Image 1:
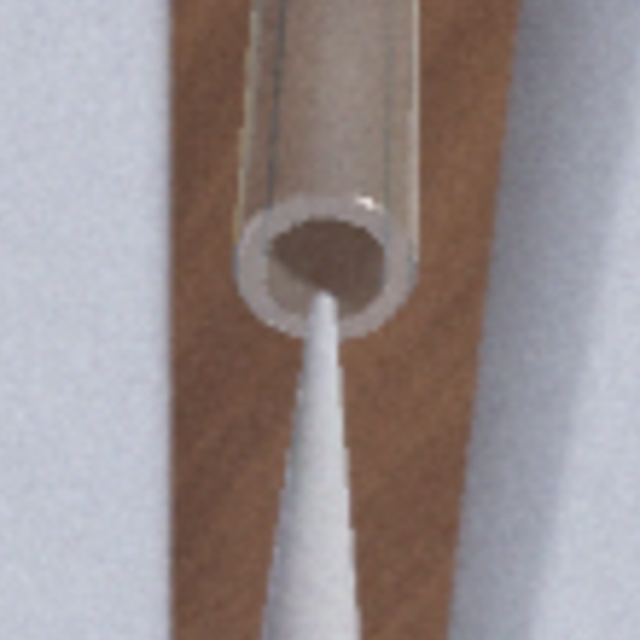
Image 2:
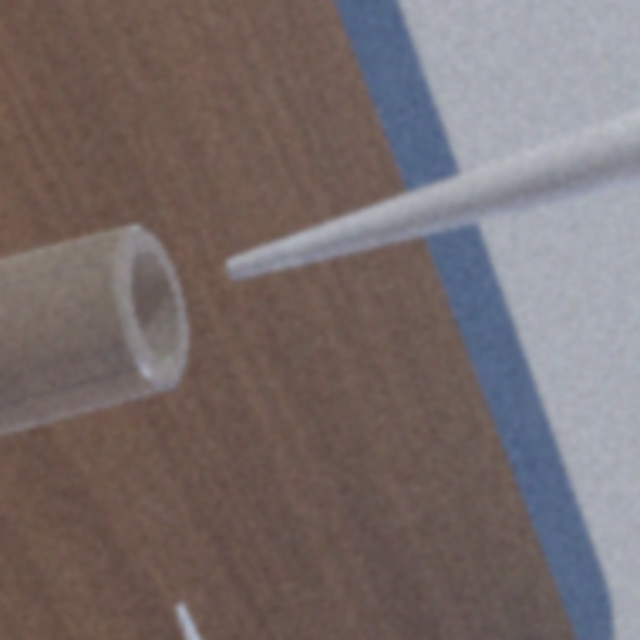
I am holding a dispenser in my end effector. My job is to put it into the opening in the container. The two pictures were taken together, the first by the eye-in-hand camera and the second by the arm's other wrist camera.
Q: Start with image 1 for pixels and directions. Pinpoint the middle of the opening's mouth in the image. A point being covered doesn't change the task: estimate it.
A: (324, 271)
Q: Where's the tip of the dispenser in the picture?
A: (322, 303)
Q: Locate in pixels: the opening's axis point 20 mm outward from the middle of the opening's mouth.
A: (316, 461)
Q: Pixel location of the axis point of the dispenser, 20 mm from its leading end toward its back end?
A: (315, 488)
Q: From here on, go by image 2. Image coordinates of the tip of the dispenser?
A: (231, 269)
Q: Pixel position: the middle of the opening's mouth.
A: (156, 305)
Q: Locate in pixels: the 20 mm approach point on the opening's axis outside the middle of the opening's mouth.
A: (407, 238)
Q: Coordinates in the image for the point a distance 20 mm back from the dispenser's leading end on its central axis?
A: (479, 195)
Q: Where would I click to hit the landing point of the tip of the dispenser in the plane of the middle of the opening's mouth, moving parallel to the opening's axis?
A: (141, 293)
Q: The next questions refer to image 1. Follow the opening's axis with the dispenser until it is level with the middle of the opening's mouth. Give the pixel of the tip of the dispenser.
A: (325, 240)
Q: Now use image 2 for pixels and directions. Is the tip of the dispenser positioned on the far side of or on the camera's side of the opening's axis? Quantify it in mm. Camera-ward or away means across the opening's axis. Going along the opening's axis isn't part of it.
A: 2.4 mm to the camera's side
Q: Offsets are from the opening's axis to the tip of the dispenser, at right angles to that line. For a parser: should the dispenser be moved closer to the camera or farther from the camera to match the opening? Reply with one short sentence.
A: It should be moved farther from the camera.
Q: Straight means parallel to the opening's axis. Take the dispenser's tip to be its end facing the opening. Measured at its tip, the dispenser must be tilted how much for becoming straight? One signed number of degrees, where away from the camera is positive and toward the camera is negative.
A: -3.1°
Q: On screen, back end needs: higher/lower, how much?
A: Lower, 1.9°
